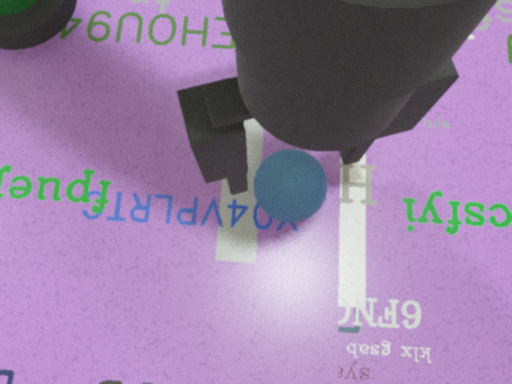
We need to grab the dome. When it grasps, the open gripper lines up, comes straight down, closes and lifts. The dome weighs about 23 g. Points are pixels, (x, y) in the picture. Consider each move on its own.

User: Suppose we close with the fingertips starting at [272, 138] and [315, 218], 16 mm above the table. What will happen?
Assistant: It slips out of the fingers as they lift.

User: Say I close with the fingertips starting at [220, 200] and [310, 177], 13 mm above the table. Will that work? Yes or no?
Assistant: No
